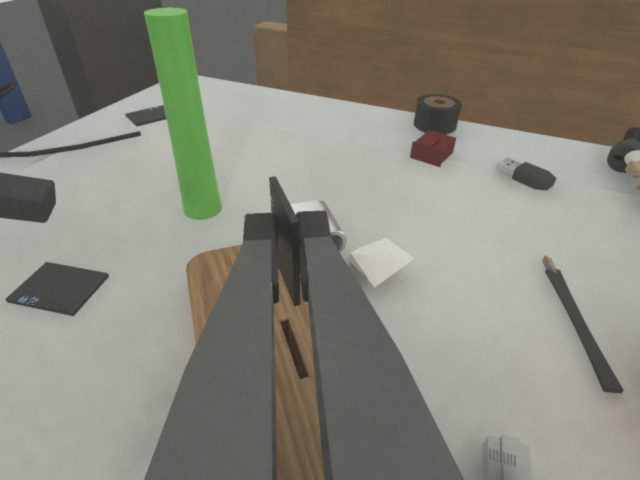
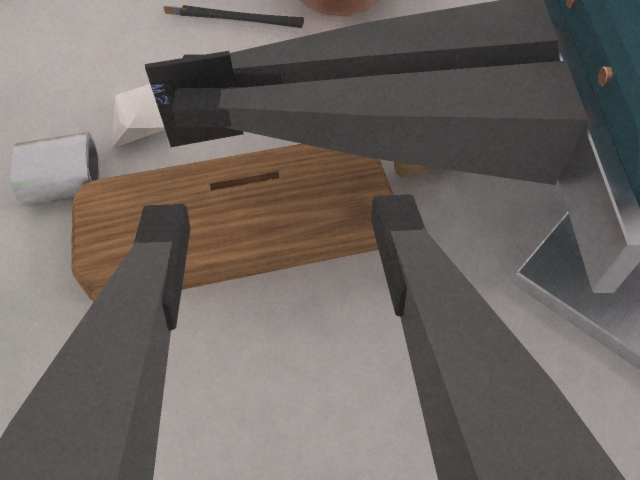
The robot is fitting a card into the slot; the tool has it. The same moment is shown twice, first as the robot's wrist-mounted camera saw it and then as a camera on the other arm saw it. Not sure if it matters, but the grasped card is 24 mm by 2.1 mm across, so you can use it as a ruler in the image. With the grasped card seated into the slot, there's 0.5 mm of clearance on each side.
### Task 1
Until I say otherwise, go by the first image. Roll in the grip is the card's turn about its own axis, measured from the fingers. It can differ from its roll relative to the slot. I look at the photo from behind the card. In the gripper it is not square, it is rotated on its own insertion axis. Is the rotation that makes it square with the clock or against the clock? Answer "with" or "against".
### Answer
with

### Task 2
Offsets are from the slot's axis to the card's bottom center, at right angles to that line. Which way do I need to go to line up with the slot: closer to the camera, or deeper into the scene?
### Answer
Closer to the camera.

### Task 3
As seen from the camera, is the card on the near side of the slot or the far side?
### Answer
far

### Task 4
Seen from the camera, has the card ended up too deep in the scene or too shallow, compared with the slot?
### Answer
Too deep

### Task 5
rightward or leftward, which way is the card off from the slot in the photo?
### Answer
leftward

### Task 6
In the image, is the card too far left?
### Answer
Yes

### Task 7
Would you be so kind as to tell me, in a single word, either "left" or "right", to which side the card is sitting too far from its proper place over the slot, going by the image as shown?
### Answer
left
